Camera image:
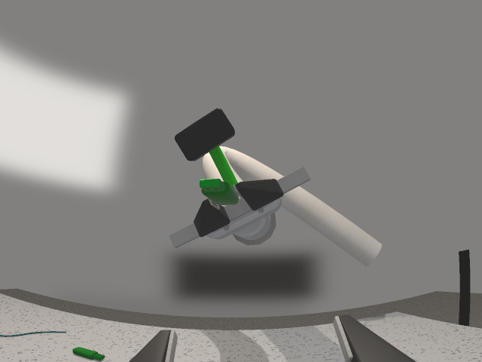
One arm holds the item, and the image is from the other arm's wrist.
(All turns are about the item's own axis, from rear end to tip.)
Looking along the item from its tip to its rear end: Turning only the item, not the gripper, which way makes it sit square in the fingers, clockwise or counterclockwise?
Counterclockwise
